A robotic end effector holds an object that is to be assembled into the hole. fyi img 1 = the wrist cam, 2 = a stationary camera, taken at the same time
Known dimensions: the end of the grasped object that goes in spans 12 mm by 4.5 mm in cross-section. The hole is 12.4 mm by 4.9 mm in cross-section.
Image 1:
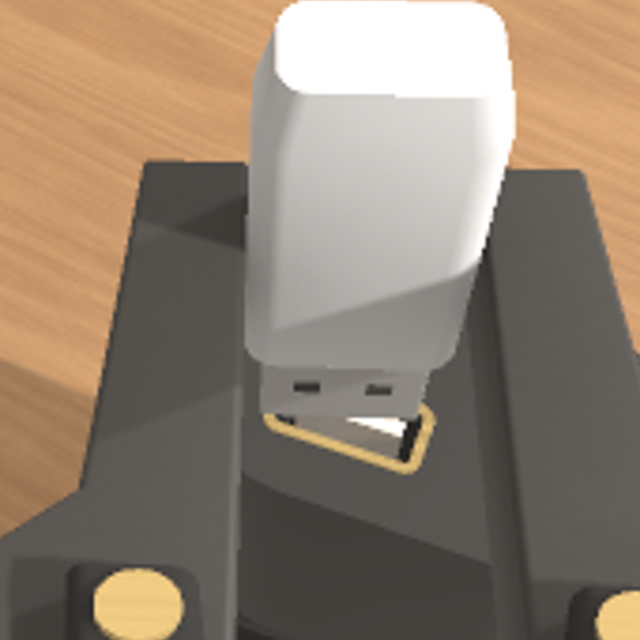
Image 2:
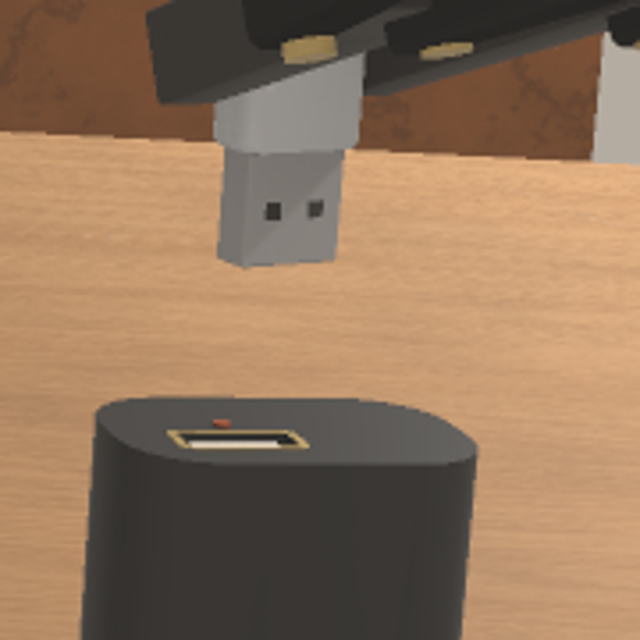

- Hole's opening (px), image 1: [348, 417]
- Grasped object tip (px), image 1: [338, 391]
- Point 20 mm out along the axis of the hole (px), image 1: [365, 320]
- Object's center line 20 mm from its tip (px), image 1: [356, 274]
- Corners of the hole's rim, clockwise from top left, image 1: [291, 372], [424, 416], [408, 464], [273, 419]
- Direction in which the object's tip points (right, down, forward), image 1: [0.08, 0.44, 0.89]
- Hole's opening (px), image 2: [237, 439]
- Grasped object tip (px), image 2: [276, 260]
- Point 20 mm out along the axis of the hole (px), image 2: [252, 255]
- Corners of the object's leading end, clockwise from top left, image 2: [215, 258], [309, 252], [337, 261], [242, 268]
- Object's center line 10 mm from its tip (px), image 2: [283, 164]
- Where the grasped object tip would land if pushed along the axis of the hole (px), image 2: [260, 459]
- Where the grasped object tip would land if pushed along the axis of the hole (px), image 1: [324, 487]
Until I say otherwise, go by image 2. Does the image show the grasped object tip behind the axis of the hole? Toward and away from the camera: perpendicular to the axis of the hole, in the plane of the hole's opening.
No
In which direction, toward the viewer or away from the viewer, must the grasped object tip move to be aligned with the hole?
Away
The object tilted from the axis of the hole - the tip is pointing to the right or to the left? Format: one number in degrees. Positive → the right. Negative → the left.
0.0
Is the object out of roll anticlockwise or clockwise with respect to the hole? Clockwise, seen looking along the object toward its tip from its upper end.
Anticlockwise
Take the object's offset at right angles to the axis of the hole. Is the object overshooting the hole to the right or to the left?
right
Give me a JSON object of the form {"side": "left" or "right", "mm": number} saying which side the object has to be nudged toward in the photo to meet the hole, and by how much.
{"side": "left", "mm": 2}
